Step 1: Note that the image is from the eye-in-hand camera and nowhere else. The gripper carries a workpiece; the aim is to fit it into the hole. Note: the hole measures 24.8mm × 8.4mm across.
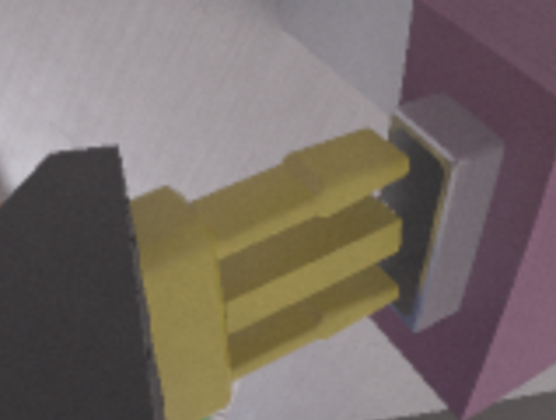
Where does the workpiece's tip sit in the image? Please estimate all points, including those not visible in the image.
[383, 216]
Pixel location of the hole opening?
[404, 228]
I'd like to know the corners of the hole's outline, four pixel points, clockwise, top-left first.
[395, 122], [446, 166], [409, 322], [369, 278]
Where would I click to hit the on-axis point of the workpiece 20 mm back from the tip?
[237, 285]
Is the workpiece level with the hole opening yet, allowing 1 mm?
yes
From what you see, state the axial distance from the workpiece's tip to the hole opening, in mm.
1 mm
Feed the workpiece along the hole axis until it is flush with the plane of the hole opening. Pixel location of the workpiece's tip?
[387, 214]
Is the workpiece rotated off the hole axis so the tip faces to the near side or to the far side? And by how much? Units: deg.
near side, 2 degrees
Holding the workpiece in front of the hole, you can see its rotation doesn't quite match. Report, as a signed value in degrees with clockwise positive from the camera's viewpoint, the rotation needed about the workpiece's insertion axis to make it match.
+5 degrees
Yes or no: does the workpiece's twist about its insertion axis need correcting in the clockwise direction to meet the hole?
Yes
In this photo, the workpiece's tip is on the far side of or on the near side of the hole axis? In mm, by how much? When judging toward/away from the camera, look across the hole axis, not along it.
far side, 2 mm
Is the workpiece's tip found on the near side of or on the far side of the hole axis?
far side
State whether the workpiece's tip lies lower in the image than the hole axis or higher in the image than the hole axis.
higher
